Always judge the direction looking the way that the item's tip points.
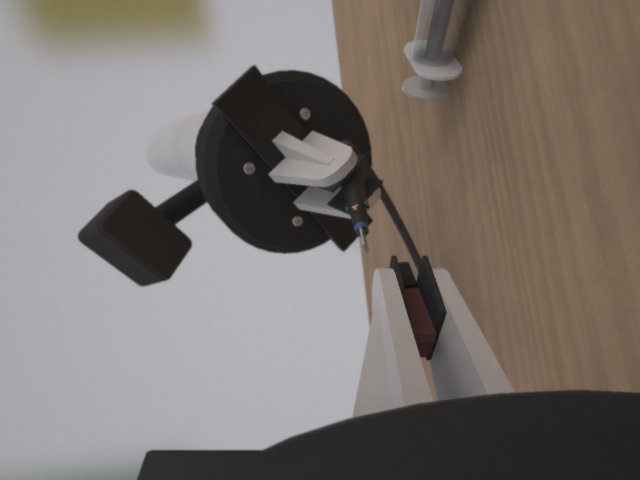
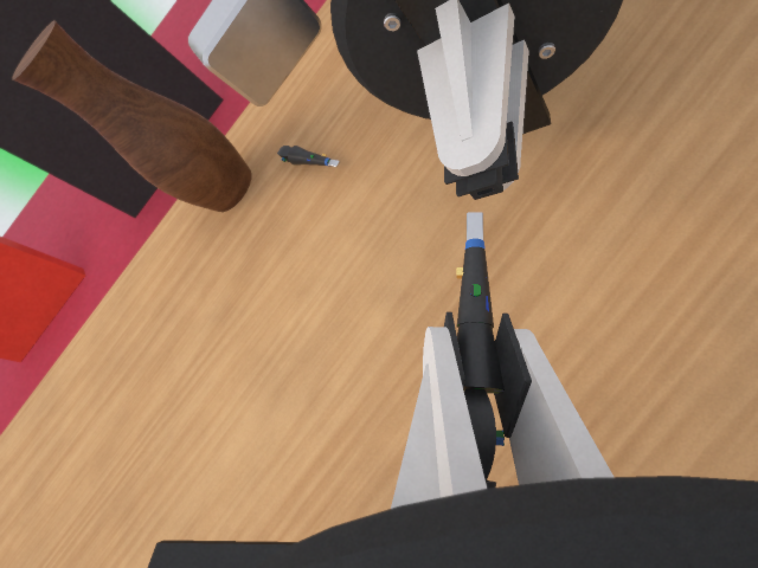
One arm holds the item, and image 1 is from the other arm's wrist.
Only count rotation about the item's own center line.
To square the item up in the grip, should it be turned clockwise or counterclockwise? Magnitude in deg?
11 deg clockwise
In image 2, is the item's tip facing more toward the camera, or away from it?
Away
